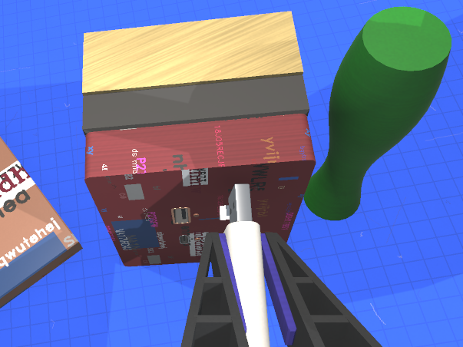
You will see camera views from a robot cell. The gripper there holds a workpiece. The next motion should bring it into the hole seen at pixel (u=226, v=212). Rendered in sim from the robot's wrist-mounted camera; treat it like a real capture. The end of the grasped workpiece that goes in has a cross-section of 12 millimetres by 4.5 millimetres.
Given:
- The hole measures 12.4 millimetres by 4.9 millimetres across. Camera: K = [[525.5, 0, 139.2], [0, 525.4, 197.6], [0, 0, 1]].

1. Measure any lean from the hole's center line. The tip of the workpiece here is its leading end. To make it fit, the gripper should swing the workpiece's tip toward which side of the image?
Left

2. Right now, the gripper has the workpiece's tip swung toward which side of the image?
Right

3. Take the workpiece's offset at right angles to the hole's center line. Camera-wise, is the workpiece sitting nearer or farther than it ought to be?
nearer

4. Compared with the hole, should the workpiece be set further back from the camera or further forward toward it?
Further back

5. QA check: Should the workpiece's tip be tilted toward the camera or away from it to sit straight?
The tip should be tilted 5° away from the camera.

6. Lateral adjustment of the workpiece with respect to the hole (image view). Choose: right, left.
Left

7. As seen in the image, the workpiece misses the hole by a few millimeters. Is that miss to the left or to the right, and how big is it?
To the right, 4.6 mm

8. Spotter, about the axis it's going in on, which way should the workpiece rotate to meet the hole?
Counterclockwise

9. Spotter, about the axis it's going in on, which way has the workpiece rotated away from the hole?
Clockwise
